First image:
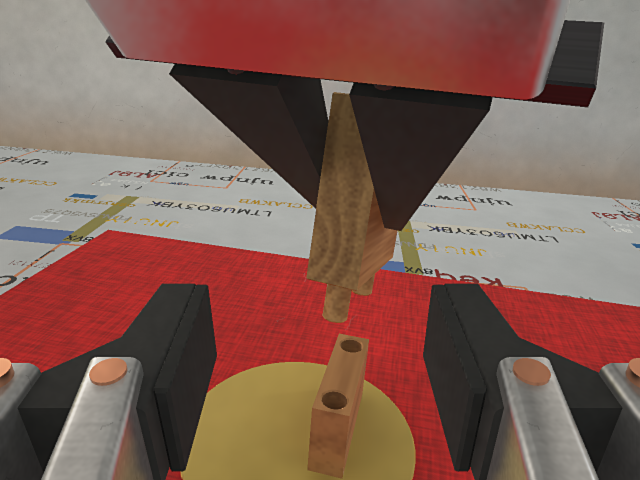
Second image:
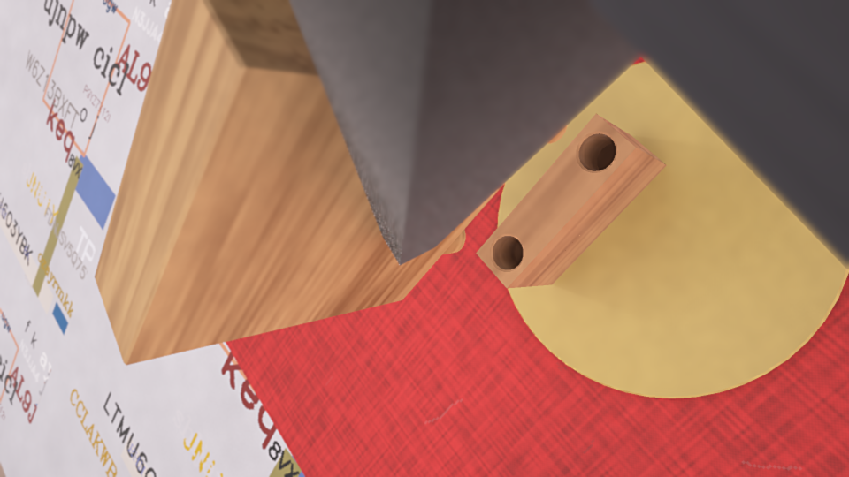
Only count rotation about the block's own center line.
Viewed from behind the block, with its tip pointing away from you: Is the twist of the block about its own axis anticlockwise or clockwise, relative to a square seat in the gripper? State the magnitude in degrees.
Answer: 0°

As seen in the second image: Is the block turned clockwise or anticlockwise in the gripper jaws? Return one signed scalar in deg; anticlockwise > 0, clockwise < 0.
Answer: 0
